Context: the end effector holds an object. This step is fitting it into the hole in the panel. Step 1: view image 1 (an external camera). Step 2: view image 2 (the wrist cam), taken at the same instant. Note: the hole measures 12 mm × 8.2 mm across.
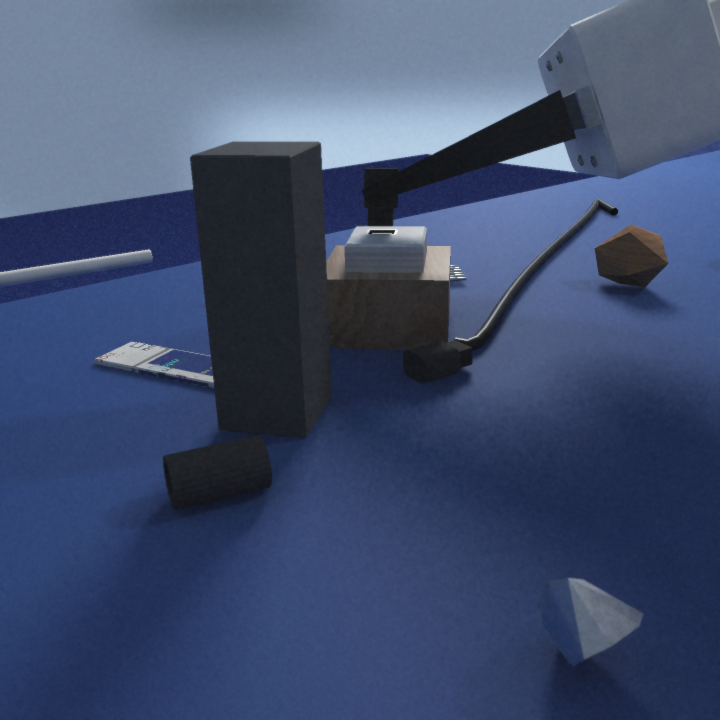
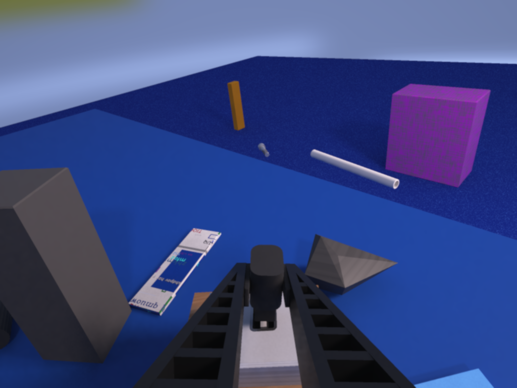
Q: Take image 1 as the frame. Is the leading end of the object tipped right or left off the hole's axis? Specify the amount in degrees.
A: left, 2°
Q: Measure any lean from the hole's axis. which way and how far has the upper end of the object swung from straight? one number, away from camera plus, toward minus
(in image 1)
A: +7°
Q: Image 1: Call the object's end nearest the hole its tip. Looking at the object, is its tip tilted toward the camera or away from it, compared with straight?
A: toward
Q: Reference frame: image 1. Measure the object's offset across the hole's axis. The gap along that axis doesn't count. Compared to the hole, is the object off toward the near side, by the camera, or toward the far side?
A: Toward the far side, 0.9 mm.
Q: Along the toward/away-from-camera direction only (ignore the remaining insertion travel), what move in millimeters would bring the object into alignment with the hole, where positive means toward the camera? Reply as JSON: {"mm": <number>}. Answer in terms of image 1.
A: {"mm": 0.9}
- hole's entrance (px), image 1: (381, 232)
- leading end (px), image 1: (380, 225)
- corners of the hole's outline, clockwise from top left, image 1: (369, 230), (395, 230), (394, 234), (367, 234)
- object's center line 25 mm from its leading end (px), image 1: (381, 170)
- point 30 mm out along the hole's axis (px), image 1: (380, 165)
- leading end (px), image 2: (264, 309)
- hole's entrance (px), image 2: (263, 315)
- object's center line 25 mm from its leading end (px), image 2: (266, 261)
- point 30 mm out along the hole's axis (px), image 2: (254, 256)
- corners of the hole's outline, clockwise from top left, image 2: (253, 303), (273, 302), (274, 328), (252, 329)
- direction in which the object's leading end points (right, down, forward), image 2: [-0.02, 0.85, 0.52]
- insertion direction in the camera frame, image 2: [0.11, 0.86, 0.50]
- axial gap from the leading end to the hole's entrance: 2.8 mm
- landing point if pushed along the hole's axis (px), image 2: (265, 313)
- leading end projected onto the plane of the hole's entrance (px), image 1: (380, 231)
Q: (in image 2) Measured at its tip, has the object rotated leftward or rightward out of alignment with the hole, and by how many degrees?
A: Leftward, 7°
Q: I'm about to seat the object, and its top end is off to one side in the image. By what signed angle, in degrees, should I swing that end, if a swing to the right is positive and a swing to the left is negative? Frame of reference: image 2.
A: -7°
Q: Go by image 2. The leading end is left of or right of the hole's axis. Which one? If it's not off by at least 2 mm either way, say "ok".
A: ok
